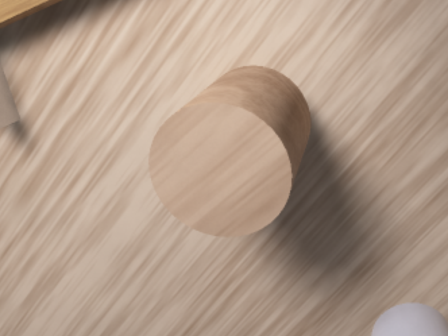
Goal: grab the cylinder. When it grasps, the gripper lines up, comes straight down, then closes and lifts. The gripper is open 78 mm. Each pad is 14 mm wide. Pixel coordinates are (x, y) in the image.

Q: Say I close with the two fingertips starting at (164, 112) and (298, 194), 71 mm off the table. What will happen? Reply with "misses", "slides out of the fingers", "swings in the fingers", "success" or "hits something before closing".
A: success
